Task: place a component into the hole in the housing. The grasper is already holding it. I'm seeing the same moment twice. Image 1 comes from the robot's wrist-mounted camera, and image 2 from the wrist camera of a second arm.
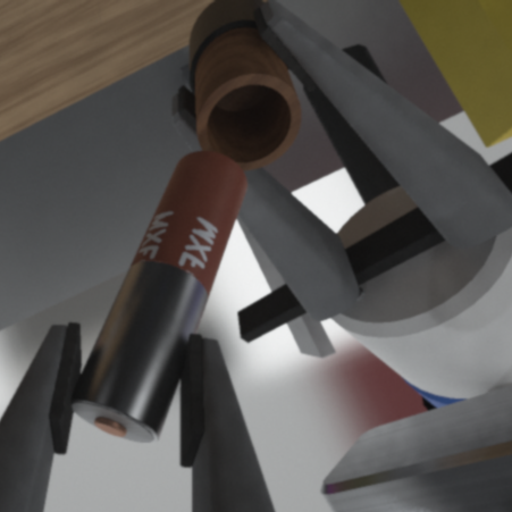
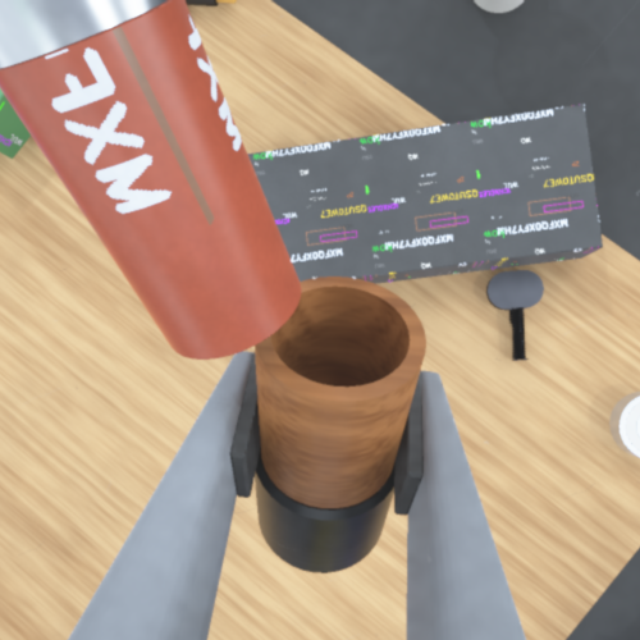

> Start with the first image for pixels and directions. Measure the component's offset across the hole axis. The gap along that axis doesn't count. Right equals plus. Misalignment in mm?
-10.1 mm
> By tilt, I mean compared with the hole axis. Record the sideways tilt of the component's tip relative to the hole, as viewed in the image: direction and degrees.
Right, 19°
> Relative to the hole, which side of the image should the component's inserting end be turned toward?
Left
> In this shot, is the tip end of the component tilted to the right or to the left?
It's tilted to the right.
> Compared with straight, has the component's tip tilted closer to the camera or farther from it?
Closer to the camera.
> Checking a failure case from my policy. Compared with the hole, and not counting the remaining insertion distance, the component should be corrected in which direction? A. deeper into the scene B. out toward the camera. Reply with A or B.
B
